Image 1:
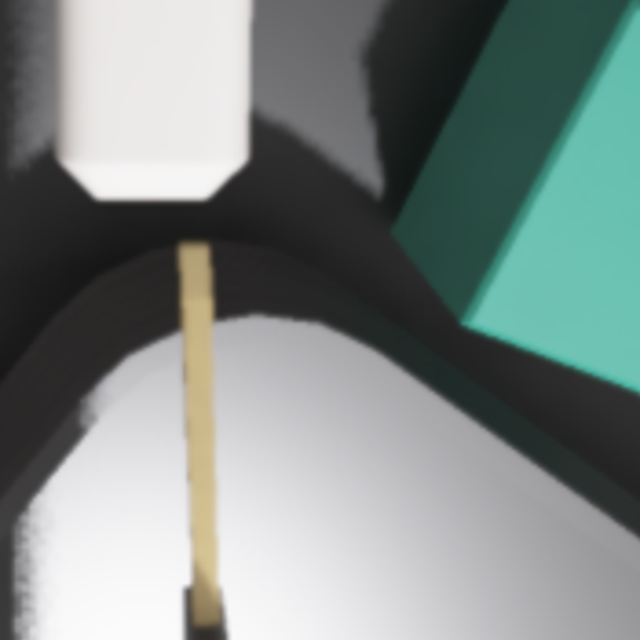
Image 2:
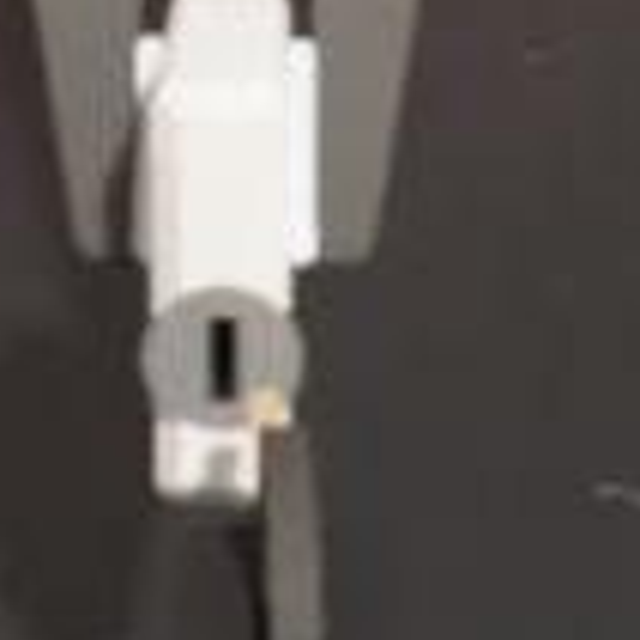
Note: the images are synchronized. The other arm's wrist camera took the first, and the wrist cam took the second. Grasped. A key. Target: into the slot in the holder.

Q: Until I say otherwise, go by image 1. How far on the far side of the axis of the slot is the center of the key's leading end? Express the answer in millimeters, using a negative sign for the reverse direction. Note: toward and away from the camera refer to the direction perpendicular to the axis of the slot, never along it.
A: 2.1
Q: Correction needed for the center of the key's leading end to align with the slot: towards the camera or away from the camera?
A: towards
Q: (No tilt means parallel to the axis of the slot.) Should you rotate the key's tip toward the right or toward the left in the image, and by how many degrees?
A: Toward the right, 3°
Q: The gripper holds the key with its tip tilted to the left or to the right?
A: The tip is tilted to the left.
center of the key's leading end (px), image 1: (193,244)
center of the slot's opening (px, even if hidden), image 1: (145,142)
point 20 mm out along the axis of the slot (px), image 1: (143,436)
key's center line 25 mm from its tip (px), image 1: (205,598)
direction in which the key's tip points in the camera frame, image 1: [-0.04, -0.97, -0.25]
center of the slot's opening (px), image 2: (222,359)
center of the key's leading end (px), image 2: (263,417)
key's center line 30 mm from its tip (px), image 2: (279,594)
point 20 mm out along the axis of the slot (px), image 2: (216,464)
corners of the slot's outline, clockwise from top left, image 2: (208,316), (237,316), (237,401), (208,401)
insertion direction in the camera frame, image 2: [0.00, -0.32, 0.95]
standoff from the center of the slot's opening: 7.2 mm
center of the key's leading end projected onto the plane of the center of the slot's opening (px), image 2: (264,382)
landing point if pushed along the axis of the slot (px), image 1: (195,137)
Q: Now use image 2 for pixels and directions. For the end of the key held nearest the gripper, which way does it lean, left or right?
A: right
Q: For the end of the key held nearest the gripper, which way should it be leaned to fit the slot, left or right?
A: left
